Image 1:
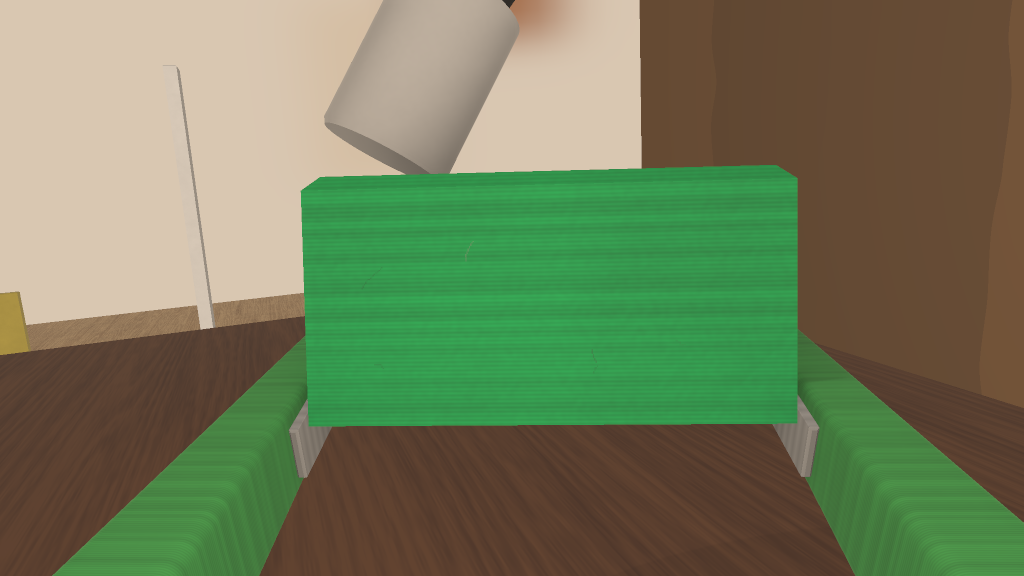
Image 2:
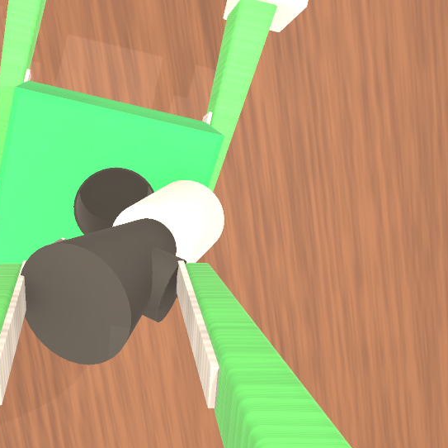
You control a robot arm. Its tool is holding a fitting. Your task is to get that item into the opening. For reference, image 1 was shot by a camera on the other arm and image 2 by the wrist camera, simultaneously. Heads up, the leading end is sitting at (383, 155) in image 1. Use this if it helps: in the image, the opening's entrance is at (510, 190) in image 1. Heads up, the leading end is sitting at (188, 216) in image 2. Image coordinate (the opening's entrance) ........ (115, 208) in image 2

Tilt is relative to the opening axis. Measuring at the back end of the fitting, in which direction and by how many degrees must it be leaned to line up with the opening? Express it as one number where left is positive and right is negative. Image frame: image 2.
-26°
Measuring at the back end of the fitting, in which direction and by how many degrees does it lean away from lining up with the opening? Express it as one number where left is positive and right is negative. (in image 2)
+26°
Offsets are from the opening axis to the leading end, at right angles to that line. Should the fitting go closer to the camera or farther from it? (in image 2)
Closer
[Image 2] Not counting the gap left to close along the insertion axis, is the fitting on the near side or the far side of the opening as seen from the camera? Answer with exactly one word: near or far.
far
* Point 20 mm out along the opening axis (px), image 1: (507, 37)
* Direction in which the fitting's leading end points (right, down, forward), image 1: [-0.44, 0.90, -0.04]
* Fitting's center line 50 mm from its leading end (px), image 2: (78, 300)
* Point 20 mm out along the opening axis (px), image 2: (117, 236)
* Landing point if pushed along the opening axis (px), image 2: (185, 210)
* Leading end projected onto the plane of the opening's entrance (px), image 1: (384, 191)
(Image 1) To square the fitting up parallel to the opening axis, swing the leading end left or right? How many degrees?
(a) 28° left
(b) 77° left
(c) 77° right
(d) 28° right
d
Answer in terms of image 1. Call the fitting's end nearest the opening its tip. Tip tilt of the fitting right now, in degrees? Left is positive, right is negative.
+28°
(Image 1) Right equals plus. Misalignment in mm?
-16.4 mm
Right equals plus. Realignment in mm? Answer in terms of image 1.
16.4 mm
